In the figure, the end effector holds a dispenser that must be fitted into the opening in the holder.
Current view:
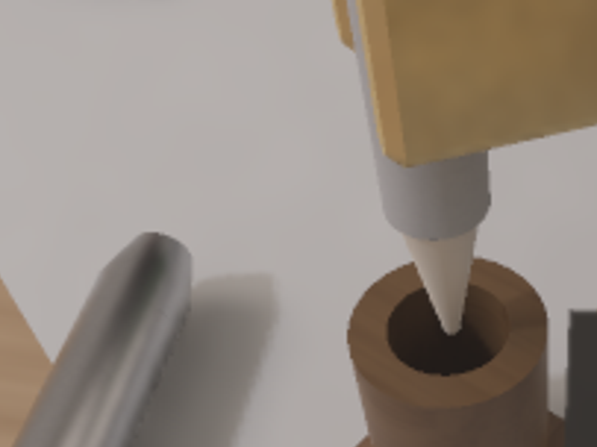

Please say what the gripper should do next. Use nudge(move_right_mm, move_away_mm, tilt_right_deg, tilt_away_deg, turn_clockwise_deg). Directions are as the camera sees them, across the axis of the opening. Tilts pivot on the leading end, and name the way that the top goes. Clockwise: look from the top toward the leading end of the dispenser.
nudge(-0.4, 0.4, 0, 0, 0)
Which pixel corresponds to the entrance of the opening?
[448, 327]
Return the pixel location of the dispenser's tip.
[451, 328]
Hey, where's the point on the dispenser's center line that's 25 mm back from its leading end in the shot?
[434, 180]
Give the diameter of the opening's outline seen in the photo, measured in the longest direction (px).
124 px
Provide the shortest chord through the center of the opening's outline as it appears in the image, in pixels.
93 px
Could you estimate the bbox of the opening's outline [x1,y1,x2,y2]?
[386, 281, 510, 375]
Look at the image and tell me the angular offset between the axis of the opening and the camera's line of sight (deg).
41 degrees
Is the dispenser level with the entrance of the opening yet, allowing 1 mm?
Yes
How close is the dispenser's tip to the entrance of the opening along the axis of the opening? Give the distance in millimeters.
0 mm
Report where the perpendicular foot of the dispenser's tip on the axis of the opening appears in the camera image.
[448, 326]
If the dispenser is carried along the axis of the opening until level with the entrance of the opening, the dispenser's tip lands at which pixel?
[451, 328]
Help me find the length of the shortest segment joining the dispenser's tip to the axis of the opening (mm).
1 mm
